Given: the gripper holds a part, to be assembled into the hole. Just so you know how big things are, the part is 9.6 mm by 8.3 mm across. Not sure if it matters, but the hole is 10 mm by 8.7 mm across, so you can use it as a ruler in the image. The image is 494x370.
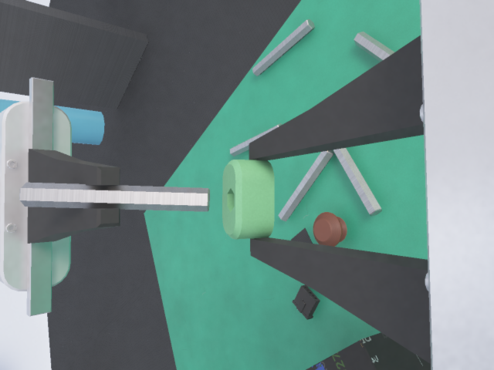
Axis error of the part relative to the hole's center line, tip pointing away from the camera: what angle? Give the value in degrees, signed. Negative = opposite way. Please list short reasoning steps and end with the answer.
If it were straight, the part would be seen about 74° from end-on
It's seen about 92° from end-on
Its tail end leans 92 - 74 = 18° away from the camera, so its tip points towards the camera
=> -18
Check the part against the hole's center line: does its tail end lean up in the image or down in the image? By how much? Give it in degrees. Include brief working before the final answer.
Tip at (209, 199)
50 mm back along its center line: (82, 196)
If it were straight, that would be at (73, 201)
The difference has a component of 5.1 px up in the image
At about 2.66 px/mm, that's 5.1 / 2.66 = 1.9 mm
Its tail end leans asin(1.9 / 50) = 2° that way, so its tip points down in the image
=> Up, 2 deg
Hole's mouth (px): (230, 200)
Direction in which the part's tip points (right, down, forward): [1.00, 0.03, 0.06]
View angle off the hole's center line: 71 deg
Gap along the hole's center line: 8.5 mm
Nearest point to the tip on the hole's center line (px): (210, 200)
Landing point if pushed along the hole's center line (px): (229, 199)
